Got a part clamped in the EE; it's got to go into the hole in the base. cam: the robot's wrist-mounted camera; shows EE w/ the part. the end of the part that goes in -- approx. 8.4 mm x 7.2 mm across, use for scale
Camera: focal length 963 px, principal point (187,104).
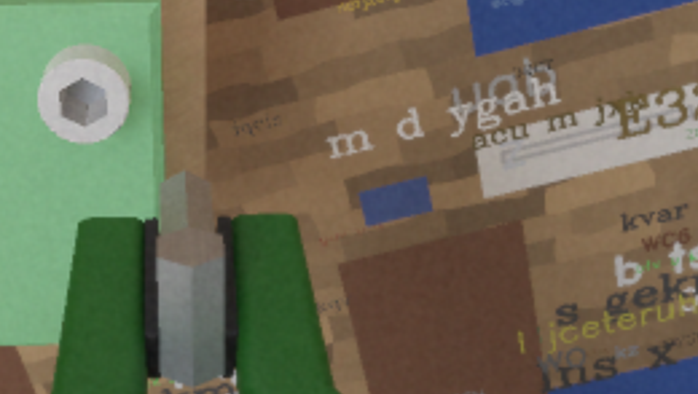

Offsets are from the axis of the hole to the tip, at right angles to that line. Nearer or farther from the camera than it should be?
farther
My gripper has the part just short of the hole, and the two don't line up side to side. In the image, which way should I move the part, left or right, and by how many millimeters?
Left, 16.8 mm
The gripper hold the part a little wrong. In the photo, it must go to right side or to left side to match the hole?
Left side
